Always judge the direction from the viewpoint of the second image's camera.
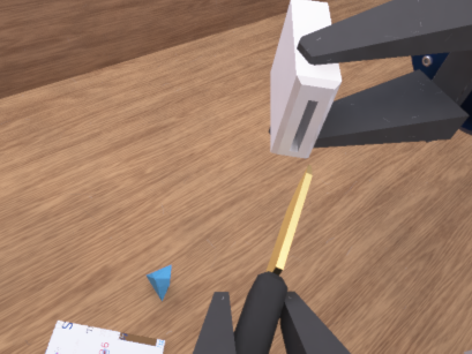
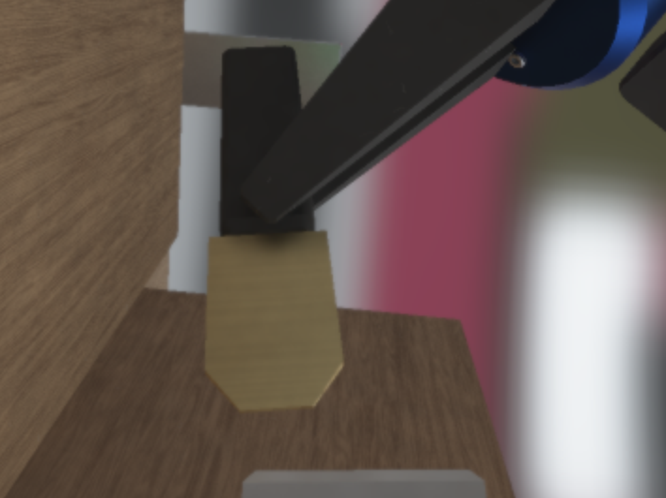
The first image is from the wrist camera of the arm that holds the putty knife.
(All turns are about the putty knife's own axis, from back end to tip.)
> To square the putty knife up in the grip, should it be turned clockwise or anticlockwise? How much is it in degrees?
8° clockwise
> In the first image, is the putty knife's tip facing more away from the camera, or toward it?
Away
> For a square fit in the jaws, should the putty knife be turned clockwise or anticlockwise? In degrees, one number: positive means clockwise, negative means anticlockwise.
8
